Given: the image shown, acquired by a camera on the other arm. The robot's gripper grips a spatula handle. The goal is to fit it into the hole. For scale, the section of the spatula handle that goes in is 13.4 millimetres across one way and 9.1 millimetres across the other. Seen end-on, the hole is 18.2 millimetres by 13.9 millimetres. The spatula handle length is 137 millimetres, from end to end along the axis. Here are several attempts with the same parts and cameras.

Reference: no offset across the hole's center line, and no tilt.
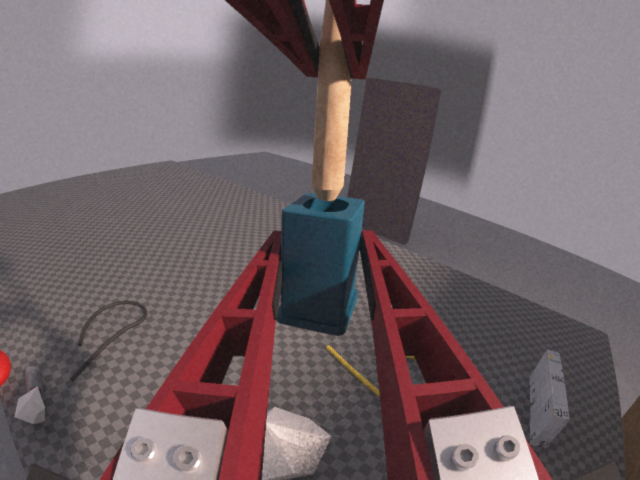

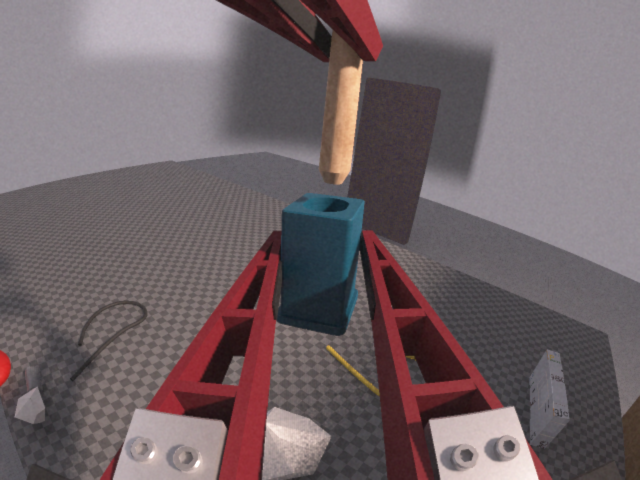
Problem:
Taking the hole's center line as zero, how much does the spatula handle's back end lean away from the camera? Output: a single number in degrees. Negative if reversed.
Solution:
0
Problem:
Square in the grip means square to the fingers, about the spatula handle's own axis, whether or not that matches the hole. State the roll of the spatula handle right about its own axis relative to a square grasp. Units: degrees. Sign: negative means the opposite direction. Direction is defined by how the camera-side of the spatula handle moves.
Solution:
30

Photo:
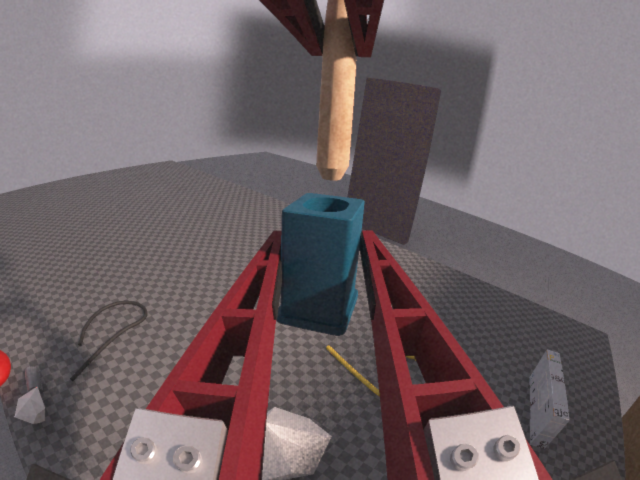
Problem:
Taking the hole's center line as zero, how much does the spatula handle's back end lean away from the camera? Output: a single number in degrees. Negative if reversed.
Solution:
0
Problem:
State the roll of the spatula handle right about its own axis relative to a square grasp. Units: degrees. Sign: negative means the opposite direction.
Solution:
0

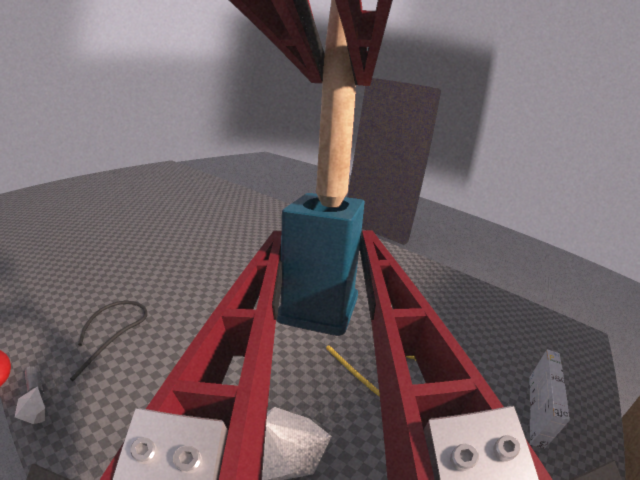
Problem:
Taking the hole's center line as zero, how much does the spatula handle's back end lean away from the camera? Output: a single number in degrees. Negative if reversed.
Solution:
0
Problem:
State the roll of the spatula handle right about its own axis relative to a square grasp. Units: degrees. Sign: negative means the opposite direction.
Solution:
0

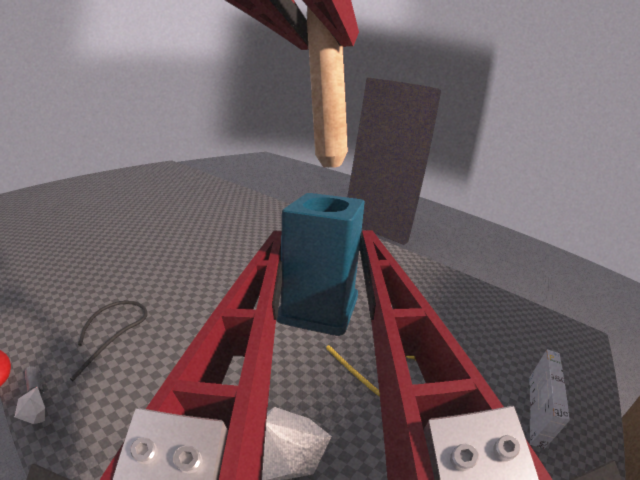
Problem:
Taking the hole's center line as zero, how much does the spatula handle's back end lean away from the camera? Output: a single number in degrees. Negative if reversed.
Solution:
-2
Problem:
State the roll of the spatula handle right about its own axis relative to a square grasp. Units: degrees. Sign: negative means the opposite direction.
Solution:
17
